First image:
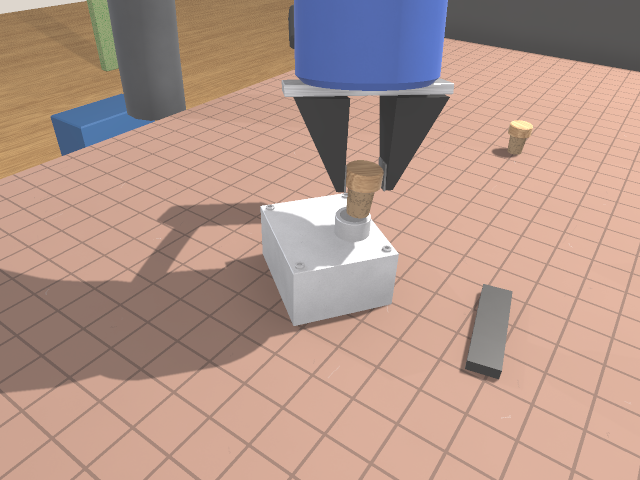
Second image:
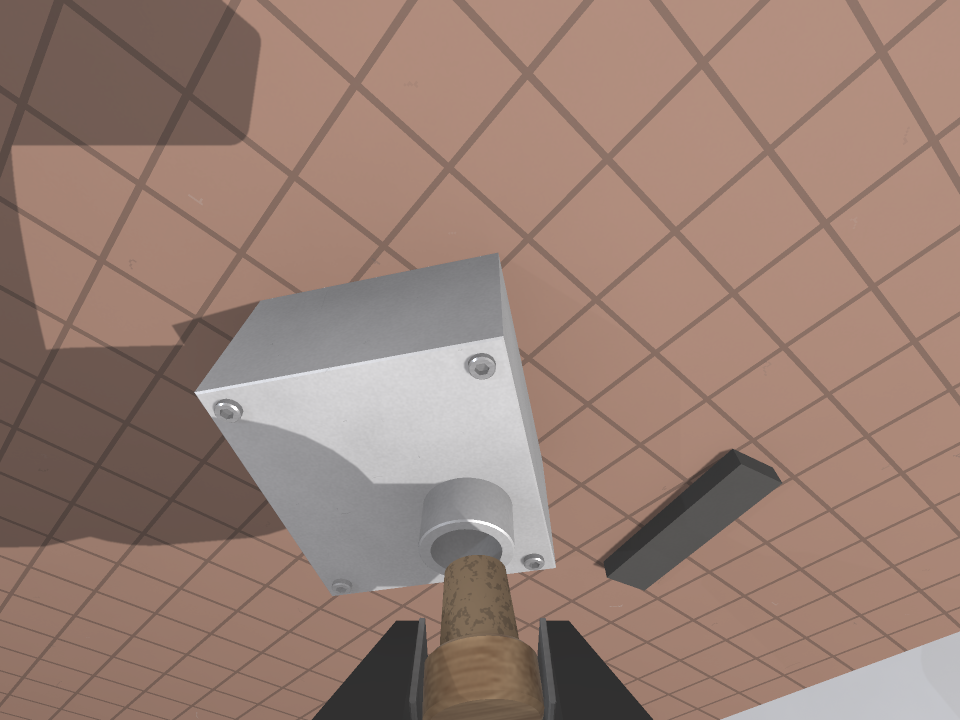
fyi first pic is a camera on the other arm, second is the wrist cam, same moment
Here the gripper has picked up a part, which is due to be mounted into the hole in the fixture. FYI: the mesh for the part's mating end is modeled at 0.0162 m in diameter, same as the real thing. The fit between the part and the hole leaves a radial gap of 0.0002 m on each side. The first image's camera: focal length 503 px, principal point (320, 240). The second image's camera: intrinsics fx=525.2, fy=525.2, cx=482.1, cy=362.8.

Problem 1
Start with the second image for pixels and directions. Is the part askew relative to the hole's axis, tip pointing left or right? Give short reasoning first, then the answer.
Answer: Tip at (475, 573)
20 mm back along its center line: (480, 664)
If it were straight, that would be at (474, 664)
The difference has a component of 6.7 px right
At about 5.04 px/mm, that's 6.7 / 5.04 = 1.3 mm
Its back end leans asin(1.3 / 20) = 4° that way, so its tip points left
=> Left
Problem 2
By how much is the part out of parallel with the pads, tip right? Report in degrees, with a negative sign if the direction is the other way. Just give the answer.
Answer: -4
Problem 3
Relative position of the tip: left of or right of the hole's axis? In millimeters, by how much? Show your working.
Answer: Tip at (475, 573), hole at (466, 552)
Gap along the axis ≈ 3.7 mm
Pushed straight in, it lands at (475, 559)
Its miss has a component of 9.2 px right
Scale that way ≈ 4.28 px/mm
Offset = 9.2 / 4.28 = 2.1 mm
=> 2.1 mm right
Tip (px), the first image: (357, 212)
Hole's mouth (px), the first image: (353, 215)
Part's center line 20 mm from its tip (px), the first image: (362, 183)
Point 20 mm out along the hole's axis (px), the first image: (355, 187)
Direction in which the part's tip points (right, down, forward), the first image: [-0.09, 0.82, 0.57]
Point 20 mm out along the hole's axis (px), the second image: (464, 638)
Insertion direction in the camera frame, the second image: [0.00, -0.58, 0.82]
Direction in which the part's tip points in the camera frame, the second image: [-0.07, -0.58, 0.81]
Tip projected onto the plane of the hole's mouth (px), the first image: (357, 217)
